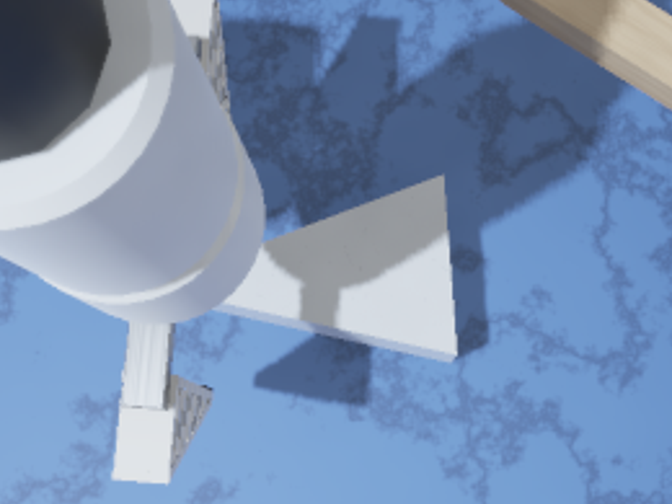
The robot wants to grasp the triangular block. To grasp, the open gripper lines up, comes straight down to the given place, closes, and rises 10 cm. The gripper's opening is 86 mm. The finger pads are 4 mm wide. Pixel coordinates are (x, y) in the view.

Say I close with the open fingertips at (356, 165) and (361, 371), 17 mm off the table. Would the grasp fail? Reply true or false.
false
